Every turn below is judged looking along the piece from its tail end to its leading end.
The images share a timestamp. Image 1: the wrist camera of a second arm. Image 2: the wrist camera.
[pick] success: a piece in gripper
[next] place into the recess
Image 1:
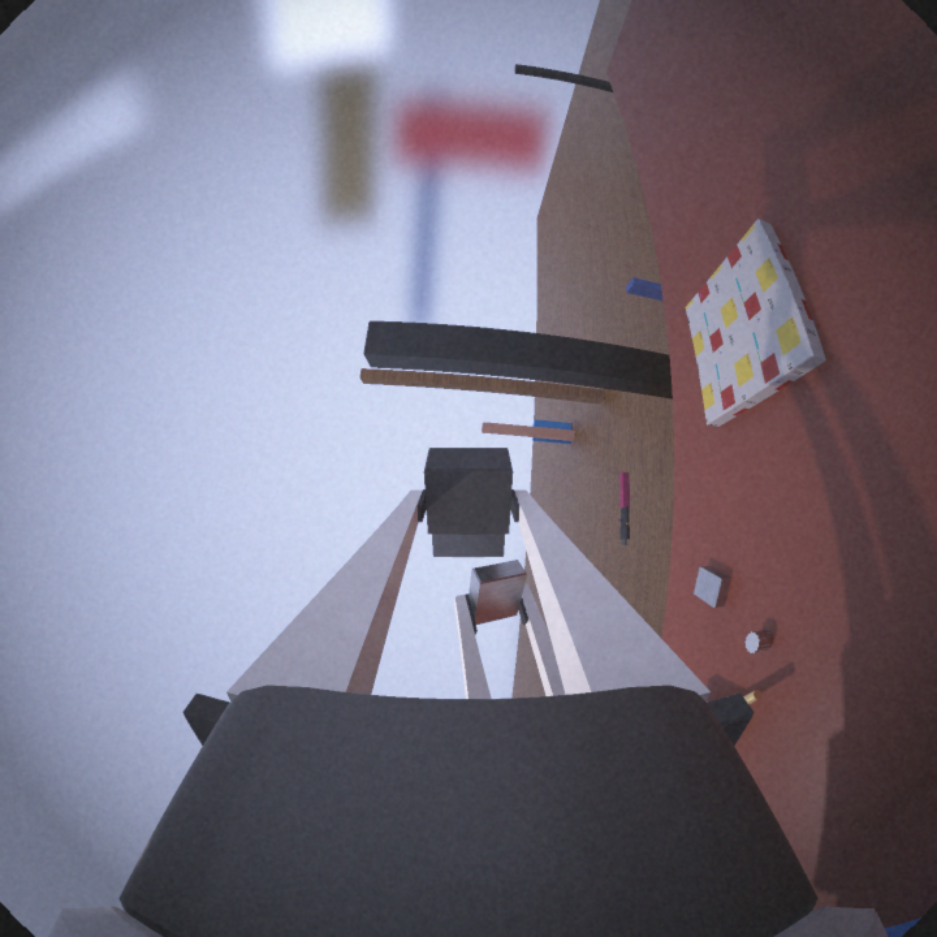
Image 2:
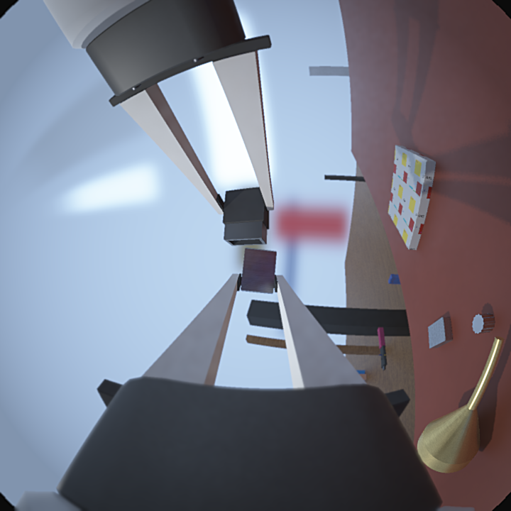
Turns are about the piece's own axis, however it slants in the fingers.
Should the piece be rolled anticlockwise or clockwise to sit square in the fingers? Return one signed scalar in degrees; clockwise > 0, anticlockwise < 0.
-5
